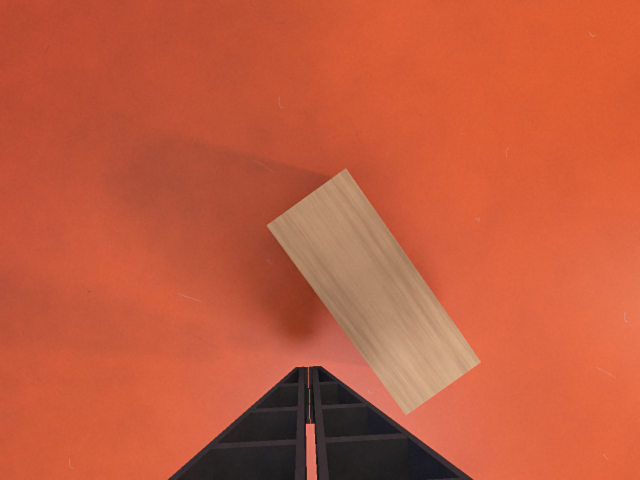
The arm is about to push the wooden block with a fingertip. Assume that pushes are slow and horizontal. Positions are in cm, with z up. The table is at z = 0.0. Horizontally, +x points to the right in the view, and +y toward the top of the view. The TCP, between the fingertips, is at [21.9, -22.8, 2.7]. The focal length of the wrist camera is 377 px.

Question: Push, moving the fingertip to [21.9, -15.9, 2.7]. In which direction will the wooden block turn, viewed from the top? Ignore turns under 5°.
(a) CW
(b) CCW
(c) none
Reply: a

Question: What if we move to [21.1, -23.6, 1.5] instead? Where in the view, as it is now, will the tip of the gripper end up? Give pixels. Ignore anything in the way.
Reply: [289, 390]

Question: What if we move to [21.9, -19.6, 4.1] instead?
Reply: [309, 320]

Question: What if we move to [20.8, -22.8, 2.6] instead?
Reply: [283, 384]

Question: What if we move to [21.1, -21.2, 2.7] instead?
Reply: [290, 349]

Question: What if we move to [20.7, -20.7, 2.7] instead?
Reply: [280, 336]
